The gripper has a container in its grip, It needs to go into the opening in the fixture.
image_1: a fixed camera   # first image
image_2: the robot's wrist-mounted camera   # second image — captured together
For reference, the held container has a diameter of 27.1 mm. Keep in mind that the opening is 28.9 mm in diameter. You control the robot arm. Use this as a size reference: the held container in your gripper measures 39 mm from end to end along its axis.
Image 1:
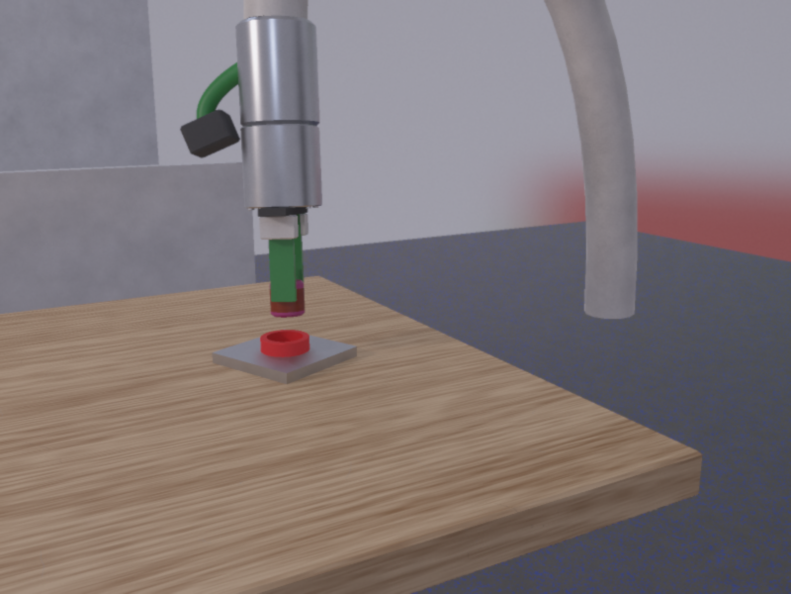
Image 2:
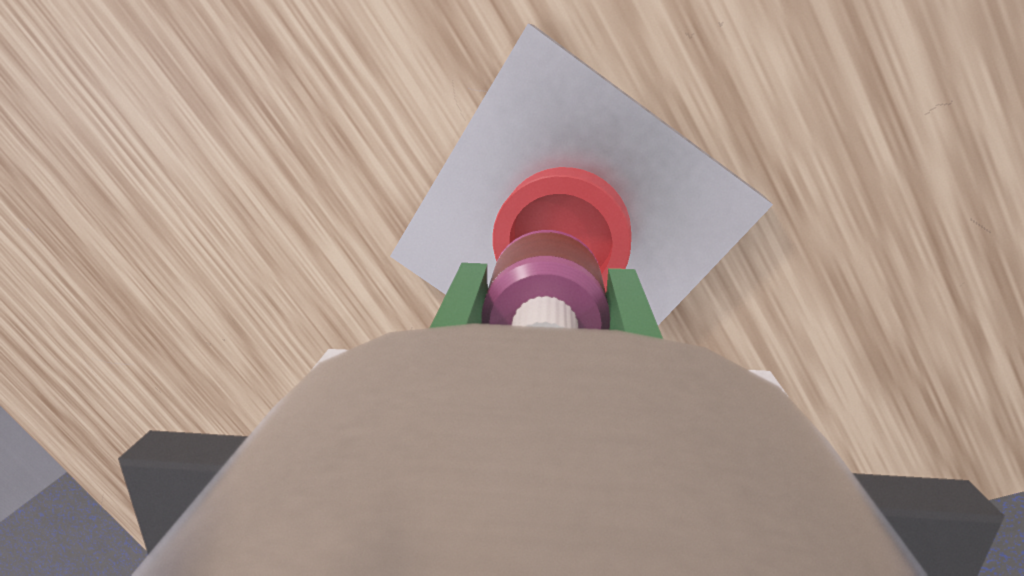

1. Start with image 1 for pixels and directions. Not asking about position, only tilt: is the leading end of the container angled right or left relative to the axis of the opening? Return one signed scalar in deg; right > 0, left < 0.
1

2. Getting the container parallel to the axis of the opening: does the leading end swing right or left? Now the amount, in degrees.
Left, 1°

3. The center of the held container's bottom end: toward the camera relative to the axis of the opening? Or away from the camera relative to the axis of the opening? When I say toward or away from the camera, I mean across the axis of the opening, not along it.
Toward

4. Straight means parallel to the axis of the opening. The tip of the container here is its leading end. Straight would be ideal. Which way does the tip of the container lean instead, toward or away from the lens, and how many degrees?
Toward the lens, 7°

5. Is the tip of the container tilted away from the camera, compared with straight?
No
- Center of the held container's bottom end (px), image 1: (288, 315)
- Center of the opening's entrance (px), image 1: (284, 336)
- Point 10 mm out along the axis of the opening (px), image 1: (284, 324)
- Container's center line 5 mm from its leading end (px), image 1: (287, 309)
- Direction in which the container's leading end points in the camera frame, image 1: [0.03, 0.99, 0.13]
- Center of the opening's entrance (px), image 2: (559, 244)
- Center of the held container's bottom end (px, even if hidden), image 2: (546, 279)
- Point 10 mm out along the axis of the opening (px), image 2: (555, 257)
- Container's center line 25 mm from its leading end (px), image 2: (545, 321)
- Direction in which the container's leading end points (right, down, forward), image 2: [0.07, -0.37, 0.93]
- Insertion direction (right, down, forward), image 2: [0.19, -0.40, 0.90]
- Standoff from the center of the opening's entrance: 17.7 mm
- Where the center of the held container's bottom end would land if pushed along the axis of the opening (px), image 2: (555, 255)
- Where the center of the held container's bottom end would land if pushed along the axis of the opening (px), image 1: (288, 336)
